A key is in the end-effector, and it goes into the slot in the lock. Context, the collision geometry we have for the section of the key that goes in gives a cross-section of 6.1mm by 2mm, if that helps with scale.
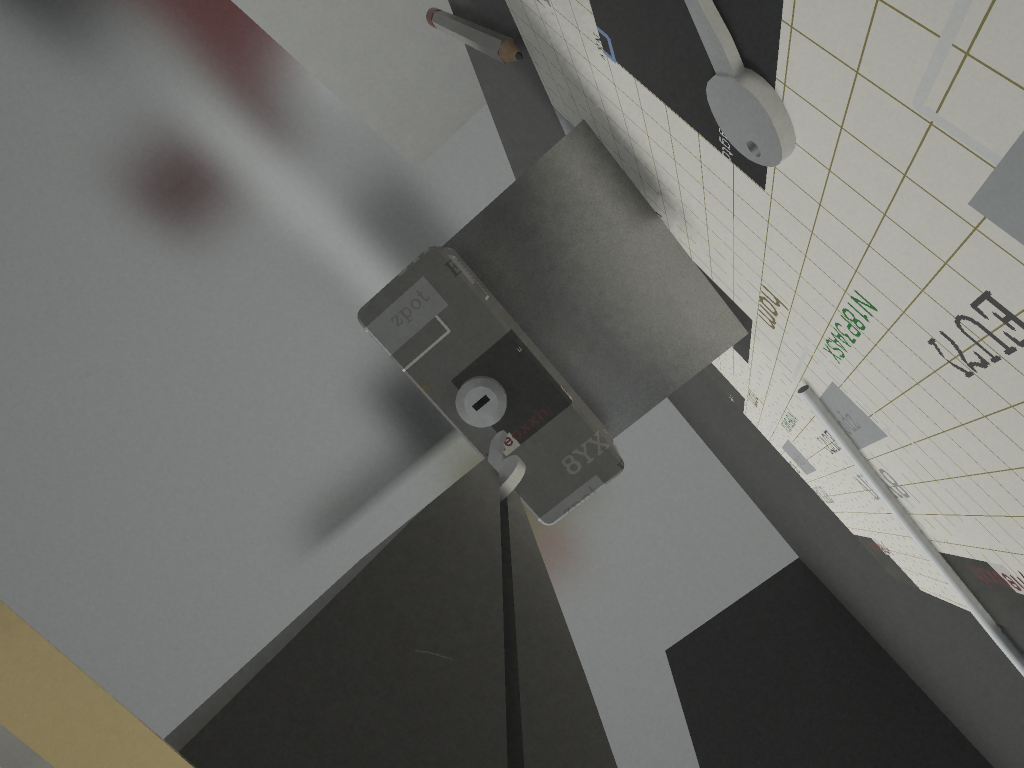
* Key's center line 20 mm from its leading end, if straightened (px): [497, 455]

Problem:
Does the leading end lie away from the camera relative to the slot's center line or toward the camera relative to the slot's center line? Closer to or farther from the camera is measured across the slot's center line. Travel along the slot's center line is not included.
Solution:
Away

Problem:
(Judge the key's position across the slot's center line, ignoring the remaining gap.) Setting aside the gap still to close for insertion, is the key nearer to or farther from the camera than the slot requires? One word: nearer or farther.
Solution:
farther
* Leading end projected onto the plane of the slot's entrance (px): [500, 428]
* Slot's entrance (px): [481, 403]
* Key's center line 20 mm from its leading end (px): [497, 455]
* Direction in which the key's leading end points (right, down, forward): [0.01, -0.22, 0.98]
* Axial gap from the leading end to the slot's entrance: 7.5 mm
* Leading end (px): [499, 435]
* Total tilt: 0 degrees
